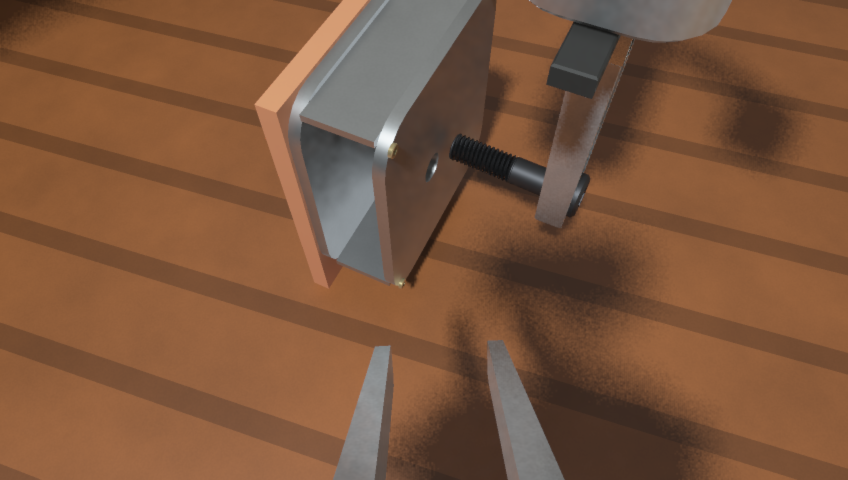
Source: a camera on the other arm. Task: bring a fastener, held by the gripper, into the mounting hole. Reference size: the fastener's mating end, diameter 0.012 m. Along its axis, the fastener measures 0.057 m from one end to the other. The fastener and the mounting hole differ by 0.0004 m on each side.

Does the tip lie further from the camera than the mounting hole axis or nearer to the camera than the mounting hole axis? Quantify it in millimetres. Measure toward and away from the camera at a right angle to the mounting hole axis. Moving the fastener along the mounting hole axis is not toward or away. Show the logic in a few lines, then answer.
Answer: Tip at (454, 146), mounting hole at (432, 167)
Gap along the axis ≈ 2.8 mm
Pushed straight in, it lands at (448, 143)
Its miss has a component of 7.7 px further from the camera
Scale that way ≈ 0.6 px/mm
Offset = 7.7 / 0.6 = 12.8 mm
Answer: 12.8 mm further
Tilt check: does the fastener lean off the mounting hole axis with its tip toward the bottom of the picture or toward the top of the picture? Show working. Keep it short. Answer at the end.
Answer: Tip at (454, 146)
50 mm back along its center line: (564, 190)
If it were straight, that would be at (566, 186)
The difference has a component of 4.8 px toward the bottom of the picture
At about 2.49 px/mm, that's 4.8 / 2.49 = 1.9 mm
Its rear end leans asin(1.9 / 50) = 2° that way, so its tip points toward the top of the picture
Answer: Up
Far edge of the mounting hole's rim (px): (435, 168)
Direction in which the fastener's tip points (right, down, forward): [-0.88, -0.40, 0.25]
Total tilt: 3°
